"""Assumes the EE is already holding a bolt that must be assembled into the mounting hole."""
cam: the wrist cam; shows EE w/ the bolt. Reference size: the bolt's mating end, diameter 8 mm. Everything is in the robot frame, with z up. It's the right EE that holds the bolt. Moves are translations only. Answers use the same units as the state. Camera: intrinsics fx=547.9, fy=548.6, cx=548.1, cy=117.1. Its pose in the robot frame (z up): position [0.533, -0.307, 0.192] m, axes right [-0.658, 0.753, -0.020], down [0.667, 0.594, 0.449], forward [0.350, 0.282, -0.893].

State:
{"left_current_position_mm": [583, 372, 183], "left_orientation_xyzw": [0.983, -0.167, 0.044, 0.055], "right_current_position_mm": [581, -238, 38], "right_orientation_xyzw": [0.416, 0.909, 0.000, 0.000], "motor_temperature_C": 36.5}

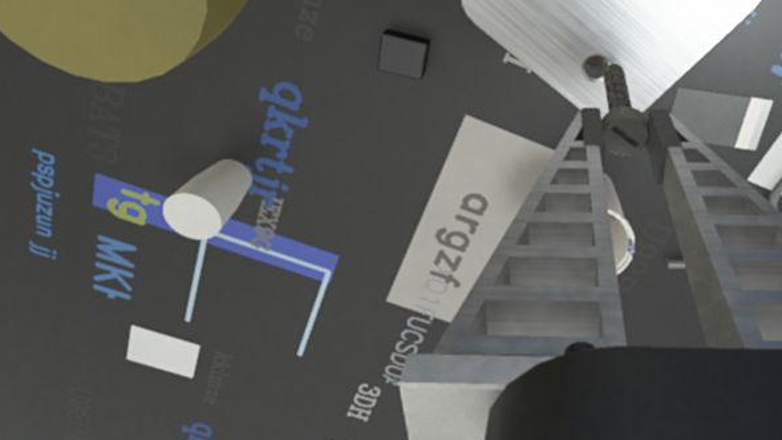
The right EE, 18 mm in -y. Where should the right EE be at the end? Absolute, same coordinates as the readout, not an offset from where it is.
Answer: [581, -256, 38]
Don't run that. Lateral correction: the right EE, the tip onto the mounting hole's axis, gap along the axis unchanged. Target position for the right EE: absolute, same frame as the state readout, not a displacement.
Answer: [585, -242, 38]
